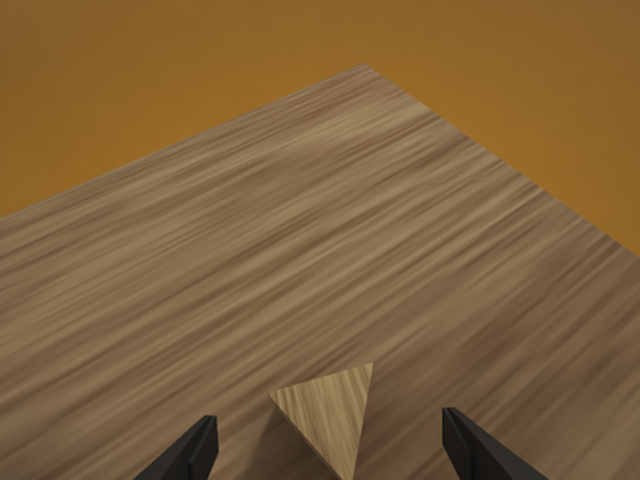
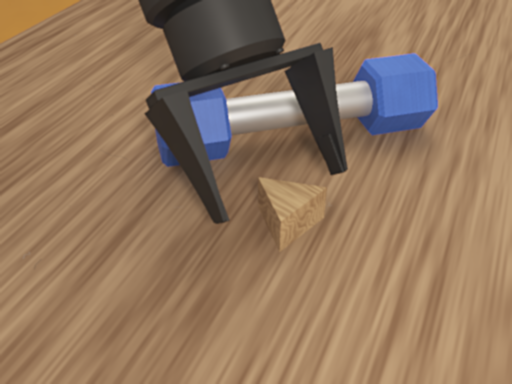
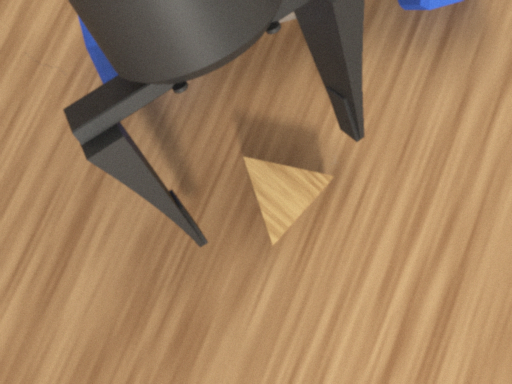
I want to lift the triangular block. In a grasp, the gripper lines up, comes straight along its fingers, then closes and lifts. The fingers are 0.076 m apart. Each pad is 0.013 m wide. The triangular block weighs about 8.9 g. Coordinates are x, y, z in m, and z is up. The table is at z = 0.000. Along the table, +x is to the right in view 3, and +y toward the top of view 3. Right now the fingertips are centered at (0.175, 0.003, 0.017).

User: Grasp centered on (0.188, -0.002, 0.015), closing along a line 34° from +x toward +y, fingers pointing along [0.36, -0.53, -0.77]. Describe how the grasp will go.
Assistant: It's held firmly, and lifts cleanly.
